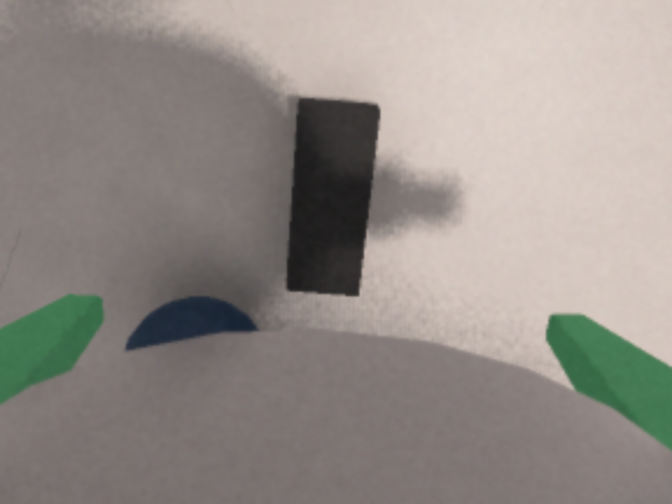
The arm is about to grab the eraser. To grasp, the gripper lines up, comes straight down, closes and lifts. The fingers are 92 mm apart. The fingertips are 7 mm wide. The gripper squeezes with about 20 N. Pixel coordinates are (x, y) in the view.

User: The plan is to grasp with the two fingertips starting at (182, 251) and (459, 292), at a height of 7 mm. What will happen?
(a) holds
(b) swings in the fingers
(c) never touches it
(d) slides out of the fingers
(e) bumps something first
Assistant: a
